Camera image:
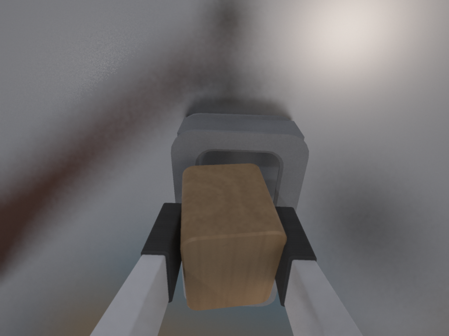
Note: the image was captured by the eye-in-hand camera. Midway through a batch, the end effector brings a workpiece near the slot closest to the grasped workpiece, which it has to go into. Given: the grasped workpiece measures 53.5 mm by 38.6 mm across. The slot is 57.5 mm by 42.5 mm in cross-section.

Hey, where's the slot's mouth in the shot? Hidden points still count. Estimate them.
(237, 198)
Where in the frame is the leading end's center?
(220, 203)
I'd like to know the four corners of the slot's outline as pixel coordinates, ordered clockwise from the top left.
(198, 151), (282, 154), (268, 235), (200, 233)
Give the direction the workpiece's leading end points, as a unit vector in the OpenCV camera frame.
[-0.12, -0.59, 0.80]
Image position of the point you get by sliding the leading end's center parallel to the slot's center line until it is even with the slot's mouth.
(220, 197)
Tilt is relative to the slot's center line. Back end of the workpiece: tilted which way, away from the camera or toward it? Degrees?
Away from the camera, 5.9°
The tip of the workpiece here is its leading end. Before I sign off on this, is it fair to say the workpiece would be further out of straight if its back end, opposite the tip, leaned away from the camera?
Yes
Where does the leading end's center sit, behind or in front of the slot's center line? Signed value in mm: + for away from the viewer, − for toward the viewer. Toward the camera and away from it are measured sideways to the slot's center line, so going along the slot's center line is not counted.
0
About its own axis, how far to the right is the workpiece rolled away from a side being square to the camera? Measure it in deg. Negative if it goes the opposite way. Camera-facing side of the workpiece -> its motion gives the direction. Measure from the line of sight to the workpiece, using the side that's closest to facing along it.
7.8
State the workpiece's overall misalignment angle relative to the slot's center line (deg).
9.8
